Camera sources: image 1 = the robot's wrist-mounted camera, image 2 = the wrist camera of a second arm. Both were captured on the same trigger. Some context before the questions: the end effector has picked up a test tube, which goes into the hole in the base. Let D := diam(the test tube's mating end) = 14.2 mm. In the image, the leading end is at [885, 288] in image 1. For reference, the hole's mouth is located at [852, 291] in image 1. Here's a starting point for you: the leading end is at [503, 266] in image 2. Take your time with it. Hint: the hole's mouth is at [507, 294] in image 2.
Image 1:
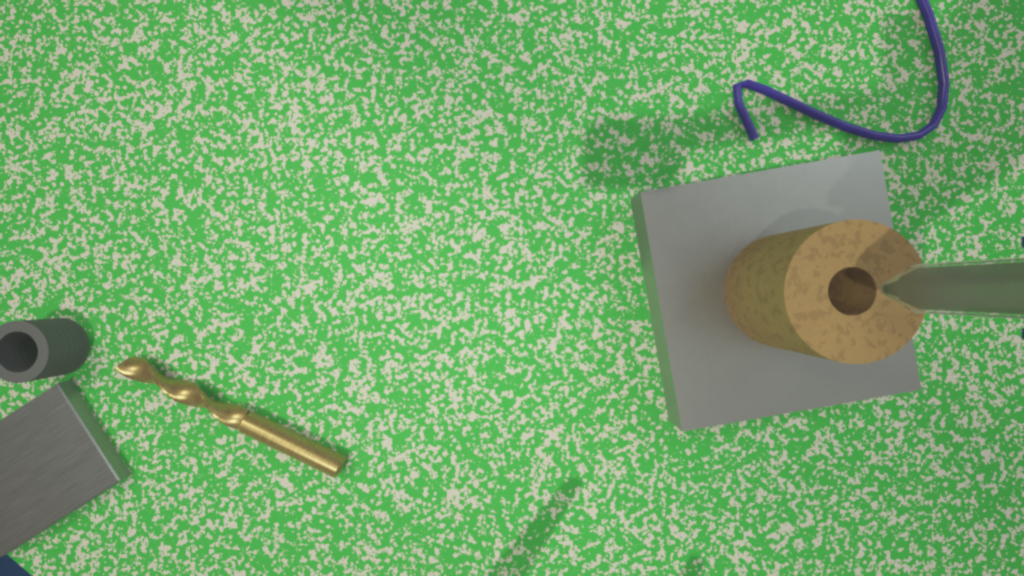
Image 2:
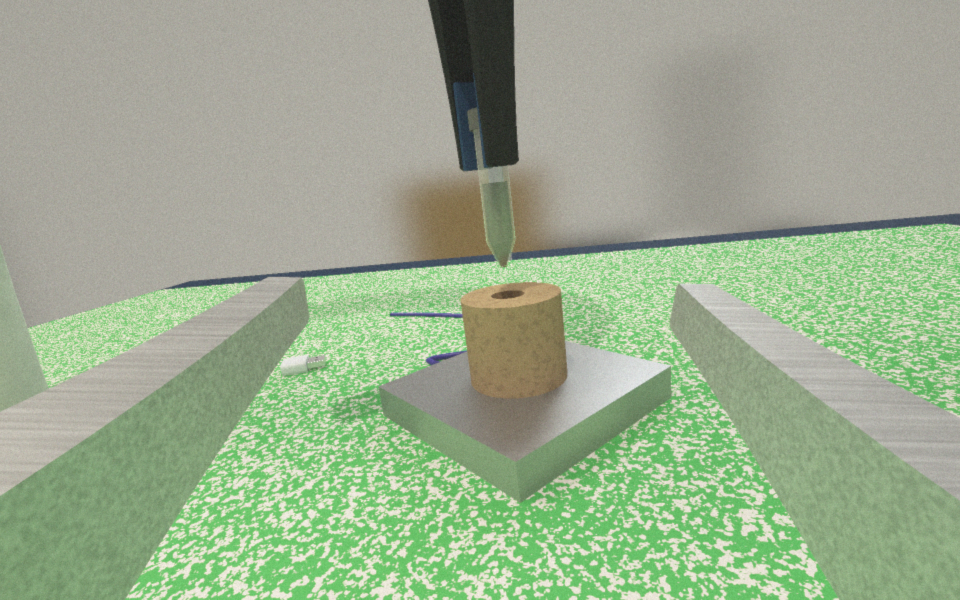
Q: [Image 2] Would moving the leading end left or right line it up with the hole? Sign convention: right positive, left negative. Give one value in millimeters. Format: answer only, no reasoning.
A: 0.4
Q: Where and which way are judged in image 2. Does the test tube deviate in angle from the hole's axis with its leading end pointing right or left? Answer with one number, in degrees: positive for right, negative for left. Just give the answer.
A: 0
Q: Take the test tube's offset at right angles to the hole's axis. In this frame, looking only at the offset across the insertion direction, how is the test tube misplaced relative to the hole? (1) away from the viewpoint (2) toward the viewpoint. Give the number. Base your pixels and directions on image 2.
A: 1
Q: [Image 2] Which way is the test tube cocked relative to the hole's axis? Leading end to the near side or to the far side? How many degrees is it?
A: 0°
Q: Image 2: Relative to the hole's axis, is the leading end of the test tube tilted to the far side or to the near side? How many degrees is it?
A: 0°
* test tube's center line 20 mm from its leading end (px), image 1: [945, 288]
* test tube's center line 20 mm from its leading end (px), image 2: [499, 226]
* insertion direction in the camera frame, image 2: [0.12, 0.96, 0.24]
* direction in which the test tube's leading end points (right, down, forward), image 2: [0.12, 0.96, 0.24]
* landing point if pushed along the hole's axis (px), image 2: [506, 294]
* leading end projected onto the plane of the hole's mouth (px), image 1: [852, 288]
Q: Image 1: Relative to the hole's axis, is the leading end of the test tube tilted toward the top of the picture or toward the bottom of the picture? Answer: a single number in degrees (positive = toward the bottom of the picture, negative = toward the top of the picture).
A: 0
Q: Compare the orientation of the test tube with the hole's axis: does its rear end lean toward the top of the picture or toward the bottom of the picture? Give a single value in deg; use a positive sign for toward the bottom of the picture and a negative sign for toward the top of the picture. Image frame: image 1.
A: 0
